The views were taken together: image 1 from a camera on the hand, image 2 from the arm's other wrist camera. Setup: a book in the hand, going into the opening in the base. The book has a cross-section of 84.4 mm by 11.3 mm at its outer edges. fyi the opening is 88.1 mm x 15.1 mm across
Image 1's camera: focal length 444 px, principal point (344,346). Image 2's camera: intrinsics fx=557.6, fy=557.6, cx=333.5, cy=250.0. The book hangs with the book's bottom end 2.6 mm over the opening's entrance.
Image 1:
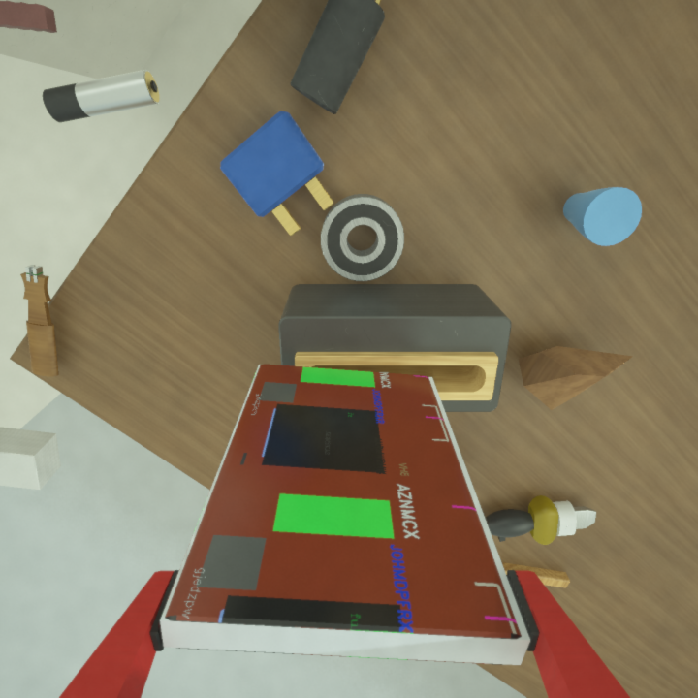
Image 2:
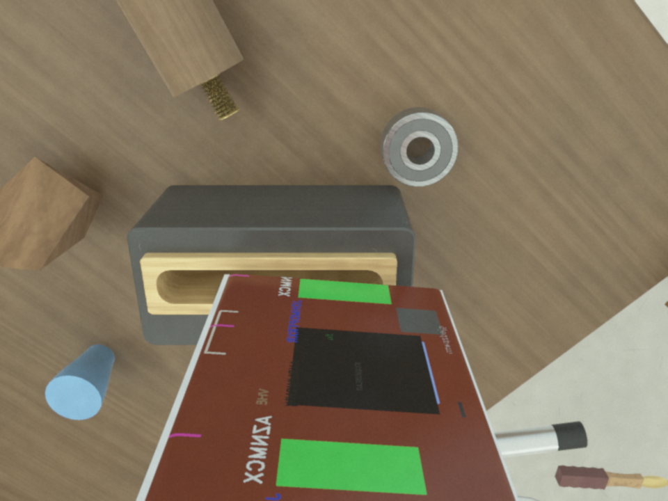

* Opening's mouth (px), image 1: (395,379)
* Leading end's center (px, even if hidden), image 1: (344,379)
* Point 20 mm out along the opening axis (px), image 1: (400,400)
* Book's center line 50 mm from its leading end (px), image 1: (344,443)
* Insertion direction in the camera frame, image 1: [0.00, -0.42, 0.91]
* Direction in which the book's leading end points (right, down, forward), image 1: [0.00, -0.42, 0.91]
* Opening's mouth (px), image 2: (269,287)
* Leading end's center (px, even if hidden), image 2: (334,293)
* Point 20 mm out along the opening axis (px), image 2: (264,314)
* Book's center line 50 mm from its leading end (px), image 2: (334,373)
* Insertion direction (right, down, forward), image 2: [0.00, -0.42, 0.91]
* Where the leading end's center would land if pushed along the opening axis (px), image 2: (334,289)
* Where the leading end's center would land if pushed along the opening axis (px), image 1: (344,376)
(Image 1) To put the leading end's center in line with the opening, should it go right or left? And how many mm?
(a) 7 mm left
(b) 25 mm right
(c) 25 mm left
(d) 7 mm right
b
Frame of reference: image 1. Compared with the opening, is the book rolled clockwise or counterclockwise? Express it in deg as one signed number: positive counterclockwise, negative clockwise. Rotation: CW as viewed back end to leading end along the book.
-5
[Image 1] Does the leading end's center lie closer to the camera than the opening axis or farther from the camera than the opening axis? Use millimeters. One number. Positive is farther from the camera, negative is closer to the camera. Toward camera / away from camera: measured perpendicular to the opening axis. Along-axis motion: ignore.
-4
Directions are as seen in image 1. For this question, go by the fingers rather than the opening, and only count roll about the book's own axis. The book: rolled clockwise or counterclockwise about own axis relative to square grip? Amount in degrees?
Clockwise, 5°
